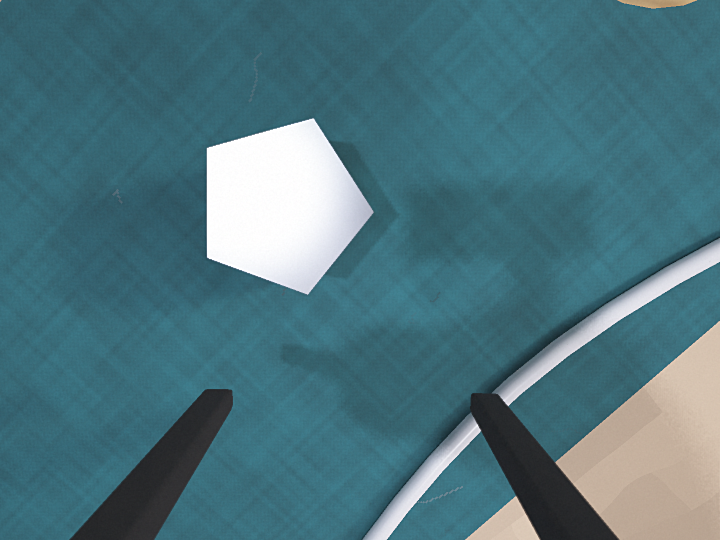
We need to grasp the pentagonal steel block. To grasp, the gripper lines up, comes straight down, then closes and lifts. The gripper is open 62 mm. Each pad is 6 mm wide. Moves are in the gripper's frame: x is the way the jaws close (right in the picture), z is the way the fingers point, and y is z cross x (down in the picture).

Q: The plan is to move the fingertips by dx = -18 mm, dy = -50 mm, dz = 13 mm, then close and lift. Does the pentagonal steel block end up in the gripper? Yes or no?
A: Yes

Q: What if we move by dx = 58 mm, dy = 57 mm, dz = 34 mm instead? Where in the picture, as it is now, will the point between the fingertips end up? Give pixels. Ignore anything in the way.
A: (512, 511)

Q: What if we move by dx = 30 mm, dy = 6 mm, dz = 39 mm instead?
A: (439, 369)
